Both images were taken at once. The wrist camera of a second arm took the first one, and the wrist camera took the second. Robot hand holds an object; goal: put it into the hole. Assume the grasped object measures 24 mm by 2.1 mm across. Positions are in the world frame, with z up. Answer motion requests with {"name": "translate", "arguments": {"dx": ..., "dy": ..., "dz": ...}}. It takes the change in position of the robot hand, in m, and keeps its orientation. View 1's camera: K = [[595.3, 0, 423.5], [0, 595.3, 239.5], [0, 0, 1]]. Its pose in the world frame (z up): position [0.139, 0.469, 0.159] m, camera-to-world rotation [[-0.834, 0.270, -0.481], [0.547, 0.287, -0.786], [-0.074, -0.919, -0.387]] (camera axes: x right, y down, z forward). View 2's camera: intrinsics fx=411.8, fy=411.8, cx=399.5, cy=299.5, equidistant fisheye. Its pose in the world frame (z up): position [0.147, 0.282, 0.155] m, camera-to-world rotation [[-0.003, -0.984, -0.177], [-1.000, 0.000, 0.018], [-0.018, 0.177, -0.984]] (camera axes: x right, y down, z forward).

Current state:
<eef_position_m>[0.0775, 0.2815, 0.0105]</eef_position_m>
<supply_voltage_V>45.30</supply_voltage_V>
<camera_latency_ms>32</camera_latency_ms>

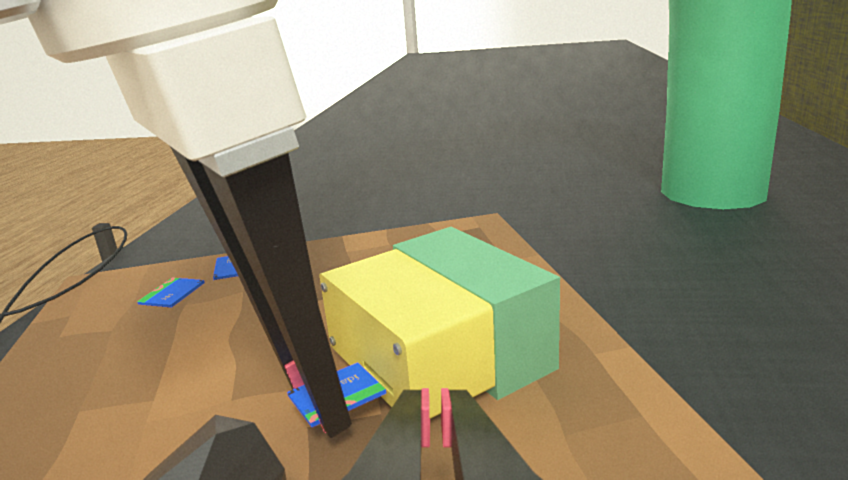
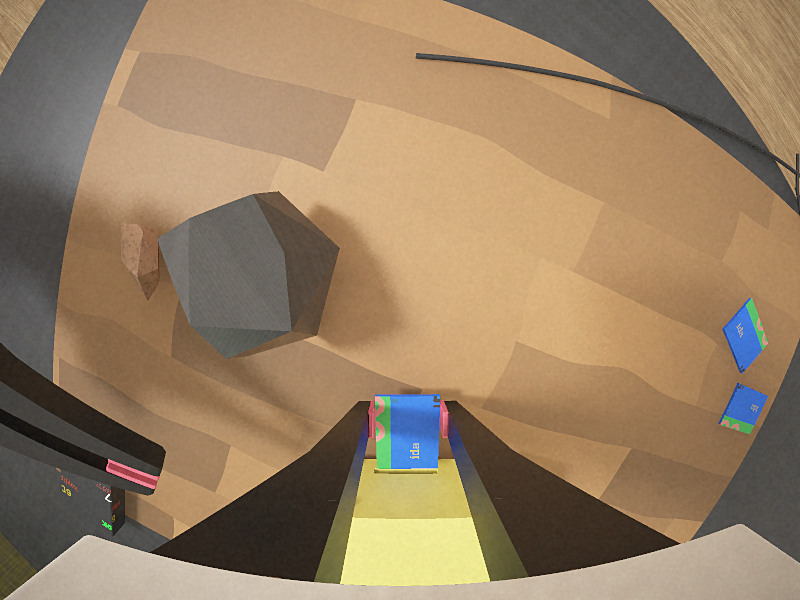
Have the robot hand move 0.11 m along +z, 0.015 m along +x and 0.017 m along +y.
{"name": "translate", "arguments": {"dx": 0.0150, "dy": 0.0170, "dz": 0.1100}}
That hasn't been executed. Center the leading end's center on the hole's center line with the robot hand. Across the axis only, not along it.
{"name": "translate", "arguments": {"dx": 0.0000, "dy": 0.0005, "dz": -0.0007}}
